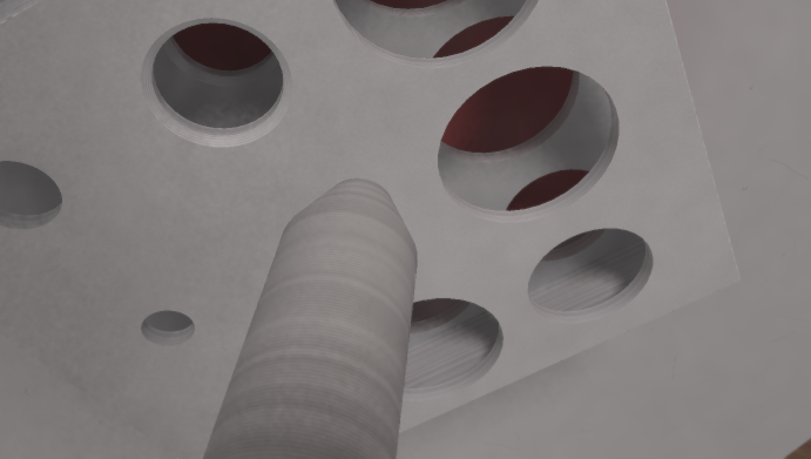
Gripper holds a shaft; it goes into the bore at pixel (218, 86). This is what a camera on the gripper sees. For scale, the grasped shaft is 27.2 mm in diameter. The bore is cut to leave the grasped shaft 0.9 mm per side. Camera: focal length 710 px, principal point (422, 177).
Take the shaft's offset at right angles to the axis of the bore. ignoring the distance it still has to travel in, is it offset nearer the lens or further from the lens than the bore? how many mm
further from the lens, 15.1 mm

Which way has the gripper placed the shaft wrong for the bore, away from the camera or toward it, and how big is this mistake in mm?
Away from the camera, 15.1 mm.

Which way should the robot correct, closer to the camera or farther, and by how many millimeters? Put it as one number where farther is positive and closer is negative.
-15.1 mm

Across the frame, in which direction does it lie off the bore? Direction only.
right

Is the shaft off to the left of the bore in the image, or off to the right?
It's off to the right.

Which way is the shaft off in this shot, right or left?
It's off to the right.

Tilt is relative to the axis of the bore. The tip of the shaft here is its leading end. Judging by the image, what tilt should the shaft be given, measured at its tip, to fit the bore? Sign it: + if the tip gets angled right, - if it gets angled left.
-14°

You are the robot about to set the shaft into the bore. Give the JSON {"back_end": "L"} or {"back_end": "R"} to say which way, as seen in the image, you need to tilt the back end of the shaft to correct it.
{"back_end": "R"}

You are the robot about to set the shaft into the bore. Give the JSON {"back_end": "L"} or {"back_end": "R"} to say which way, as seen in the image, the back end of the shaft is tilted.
{"back_end": "L"}
